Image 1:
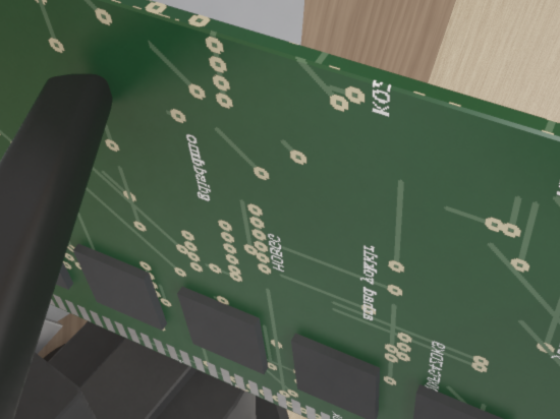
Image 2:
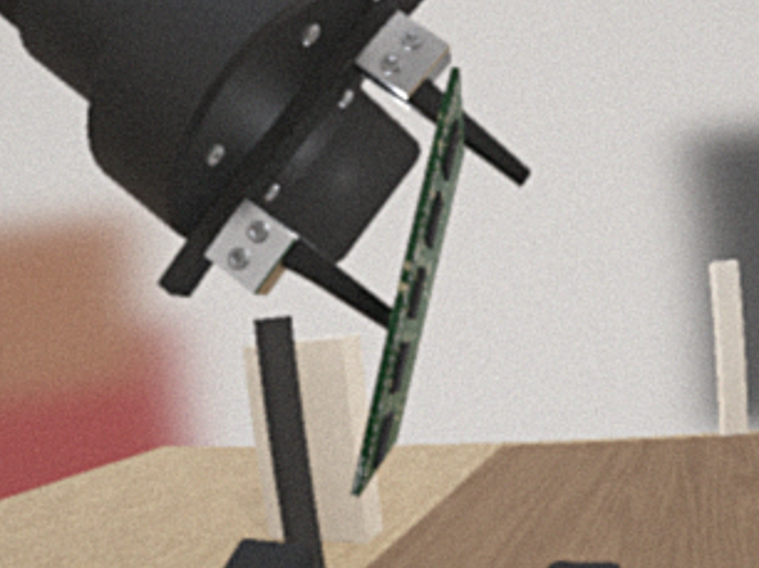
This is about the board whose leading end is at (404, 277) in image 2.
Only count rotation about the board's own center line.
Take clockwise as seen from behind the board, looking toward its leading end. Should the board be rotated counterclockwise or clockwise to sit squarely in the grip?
Counterclockwise
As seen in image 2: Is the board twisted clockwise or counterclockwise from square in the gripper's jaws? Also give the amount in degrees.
25° counterclockwise
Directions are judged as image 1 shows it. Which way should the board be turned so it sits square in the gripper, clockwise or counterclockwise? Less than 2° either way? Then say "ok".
Counterclockwise
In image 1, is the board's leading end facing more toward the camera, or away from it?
Away
